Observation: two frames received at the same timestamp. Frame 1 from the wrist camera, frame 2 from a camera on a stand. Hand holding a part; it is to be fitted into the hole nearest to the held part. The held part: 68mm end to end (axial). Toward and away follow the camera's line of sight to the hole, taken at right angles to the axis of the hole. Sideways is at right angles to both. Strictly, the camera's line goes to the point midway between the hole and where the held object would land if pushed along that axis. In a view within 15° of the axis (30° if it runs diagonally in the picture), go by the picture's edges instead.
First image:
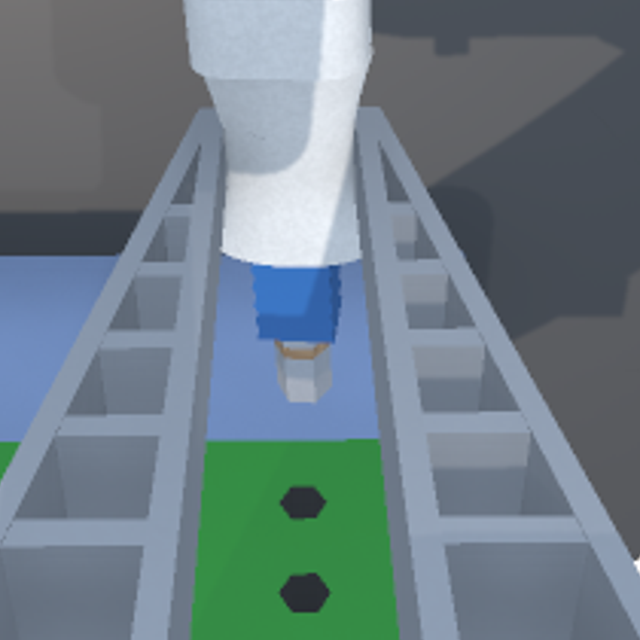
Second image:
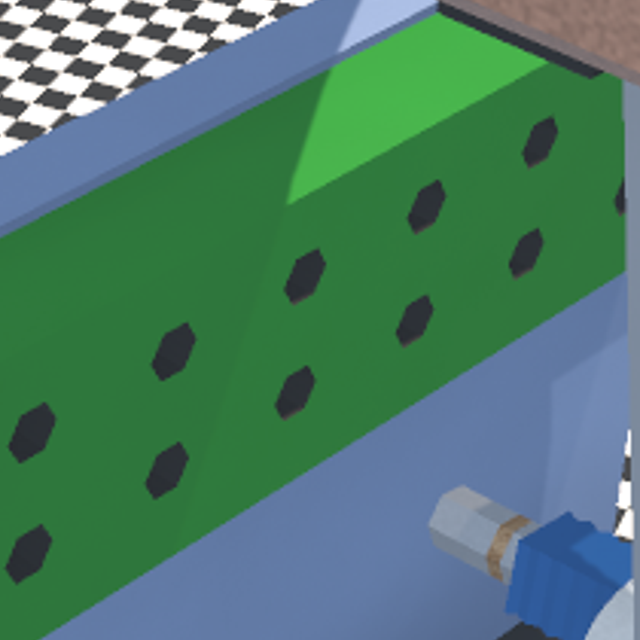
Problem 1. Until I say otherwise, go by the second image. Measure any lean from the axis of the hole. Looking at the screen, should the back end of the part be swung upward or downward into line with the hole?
downward
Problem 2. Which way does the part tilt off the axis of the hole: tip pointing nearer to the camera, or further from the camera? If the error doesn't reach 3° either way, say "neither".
neither
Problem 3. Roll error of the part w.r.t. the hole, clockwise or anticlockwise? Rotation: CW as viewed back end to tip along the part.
clockwise
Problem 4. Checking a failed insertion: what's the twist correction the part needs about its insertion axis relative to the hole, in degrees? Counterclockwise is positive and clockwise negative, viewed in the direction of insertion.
9°
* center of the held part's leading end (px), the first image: x=305, y=386
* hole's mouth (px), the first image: x=304, y=592
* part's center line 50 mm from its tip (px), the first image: x=285, y=101
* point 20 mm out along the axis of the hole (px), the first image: x=304, y=511
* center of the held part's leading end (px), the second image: x=446, y=514
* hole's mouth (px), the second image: x=174, y=351
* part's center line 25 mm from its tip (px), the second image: x=617, y=603
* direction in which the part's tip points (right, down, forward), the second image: [-0.68, -0.32, 0.66]
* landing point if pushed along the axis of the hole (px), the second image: x=173, y=351
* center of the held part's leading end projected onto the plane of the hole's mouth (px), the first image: x=305, y=593
